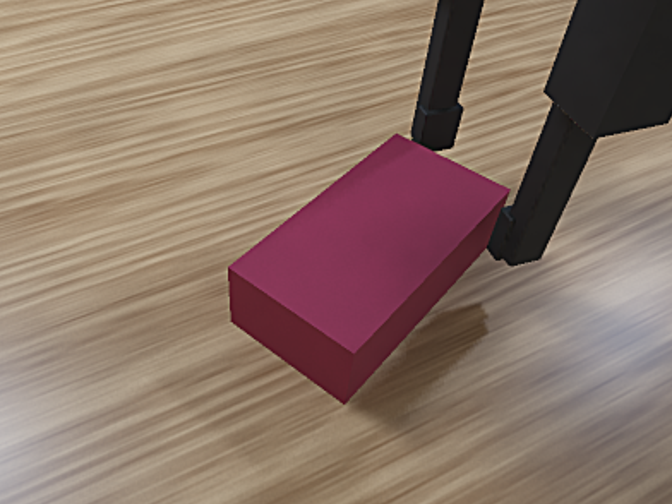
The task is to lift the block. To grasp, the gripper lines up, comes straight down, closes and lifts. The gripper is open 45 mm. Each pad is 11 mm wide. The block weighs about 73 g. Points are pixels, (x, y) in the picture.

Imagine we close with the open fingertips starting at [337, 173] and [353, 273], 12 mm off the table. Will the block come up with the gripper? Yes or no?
No
